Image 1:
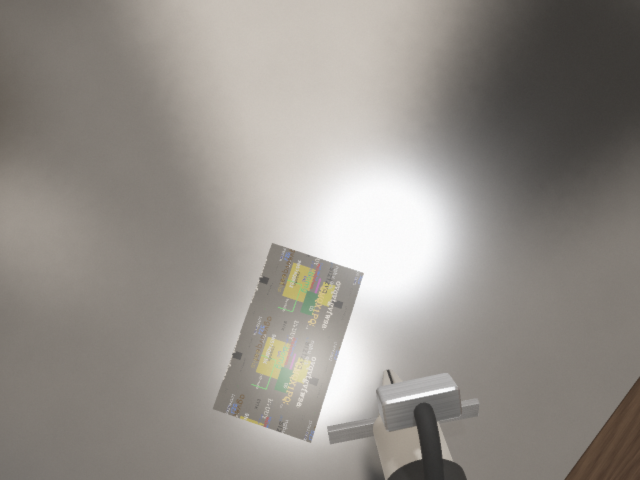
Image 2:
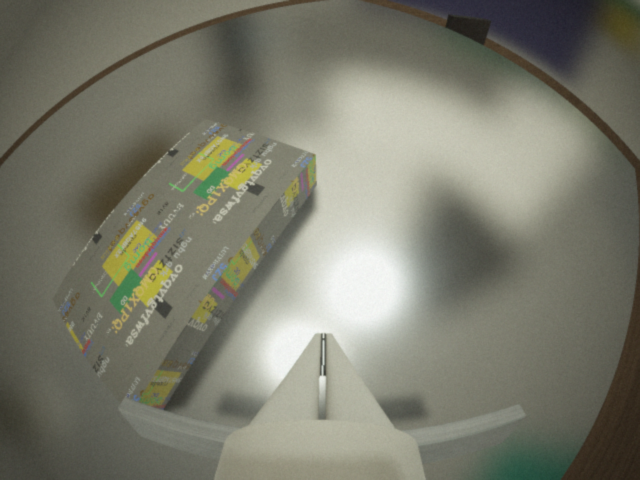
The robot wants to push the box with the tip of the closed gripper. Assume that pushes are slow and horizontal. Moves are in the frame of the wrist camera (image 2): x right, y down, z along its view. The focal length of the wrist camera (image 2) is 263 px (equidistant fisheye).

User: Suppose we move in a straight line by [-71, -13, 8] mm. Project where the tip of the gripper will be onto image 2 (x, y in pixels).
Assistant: [185, 297]

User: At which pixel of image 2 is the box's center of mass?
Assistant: [172, 240]

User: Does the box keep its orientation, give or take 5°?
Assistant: No
